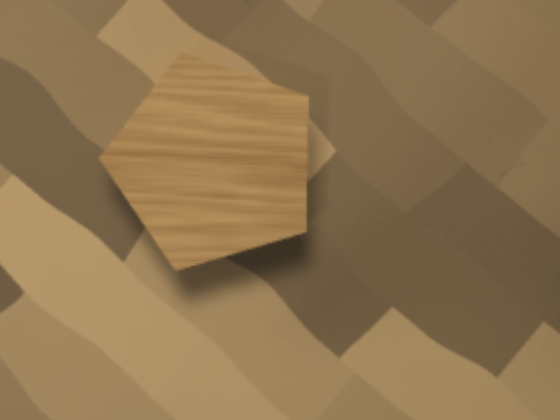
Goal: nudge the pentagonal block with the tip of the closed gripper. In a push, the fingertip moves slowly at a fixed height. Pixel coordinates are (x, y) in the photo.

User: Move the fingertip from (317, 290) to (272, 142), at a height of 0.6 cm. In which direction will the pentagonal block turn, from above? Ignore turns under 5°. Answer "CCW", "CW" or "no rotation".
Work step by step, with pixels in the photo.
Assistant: In the photo, it goes mostly up.
The center of mass is at (213, 162).
The push's line passes right of the center of mass.
Pushing up, right of the center of mass, turns it counterclockwise.
Answer: CCW
